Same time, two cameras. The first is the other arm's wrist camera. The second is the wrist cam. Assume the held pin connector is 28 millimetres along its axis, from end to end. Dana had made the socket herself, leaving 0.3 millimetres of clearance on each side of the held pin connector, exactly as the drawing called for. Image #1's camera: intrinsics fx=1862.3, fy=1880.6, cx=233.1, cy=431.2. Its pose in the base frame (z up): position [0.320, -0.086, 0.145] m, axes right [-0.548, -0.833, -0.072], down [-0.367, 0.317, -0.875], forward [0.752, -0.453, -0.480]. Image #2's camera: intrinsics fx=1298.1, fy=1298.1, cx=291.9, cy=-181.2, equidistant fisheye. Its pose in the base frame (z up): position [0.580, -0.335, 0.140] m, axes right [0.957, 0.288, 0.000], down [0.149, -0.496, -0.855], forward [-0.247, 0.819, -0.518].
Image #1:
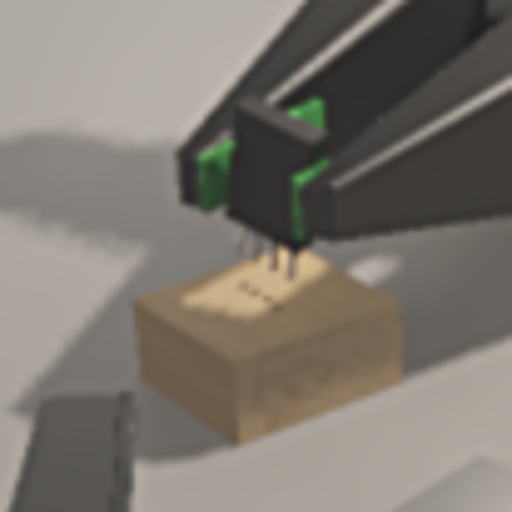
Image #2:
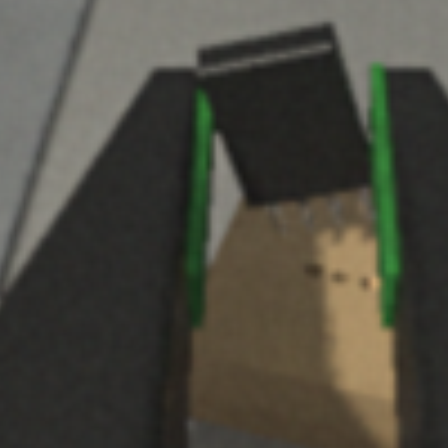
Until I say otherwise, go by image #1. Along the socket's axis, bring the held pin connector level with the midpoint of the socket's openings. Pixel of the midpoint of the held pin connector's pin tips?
(267, 305)
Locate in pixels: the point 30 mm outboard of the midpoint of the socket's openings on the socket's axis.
(247, 122)
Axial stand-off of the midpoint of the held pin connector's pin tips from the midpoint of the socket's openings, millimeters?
7 mm
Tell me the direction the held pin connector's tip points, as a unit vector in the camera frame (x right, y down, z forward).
[-0.08, 0.75, 0.66]
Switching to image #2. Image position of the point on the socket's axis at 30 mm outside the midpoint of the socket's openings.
(365, 102)
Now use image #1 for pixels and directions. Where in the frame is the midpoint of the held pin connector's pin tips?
(265, 265)
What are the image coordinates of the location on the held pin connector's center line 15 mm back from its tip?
(273, 187)
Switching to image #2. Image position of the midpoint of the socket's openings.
(355, 279)
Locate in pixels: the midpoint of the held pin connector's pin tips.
(325, 224)
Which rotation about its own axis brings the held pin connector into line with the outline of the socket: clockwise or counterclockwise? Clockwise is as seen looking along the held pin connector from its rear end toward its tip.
clockwise
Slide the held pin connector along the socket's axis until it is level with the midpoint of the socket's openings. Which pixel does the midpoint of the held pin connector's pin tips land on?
(324, 263)
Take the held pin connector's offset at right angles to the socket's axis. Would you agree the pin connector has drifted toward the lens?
No
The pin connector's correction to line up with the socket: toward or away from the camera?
Toward
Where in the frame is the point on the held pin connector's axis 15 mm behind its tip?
(293, 133)
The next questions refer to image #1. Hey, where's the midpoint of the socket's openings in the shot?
(260, 295)
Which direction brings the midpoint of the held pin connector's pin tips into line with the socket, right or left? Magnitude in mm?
1 mm left
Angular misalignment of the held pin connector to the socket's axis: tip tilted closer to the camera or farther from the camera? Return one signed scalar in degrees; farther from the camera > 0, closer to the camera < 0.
+13
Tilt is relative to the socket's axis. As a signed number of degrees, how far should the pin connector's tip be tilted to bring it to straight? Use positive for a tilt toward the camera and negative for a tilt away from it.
+13°
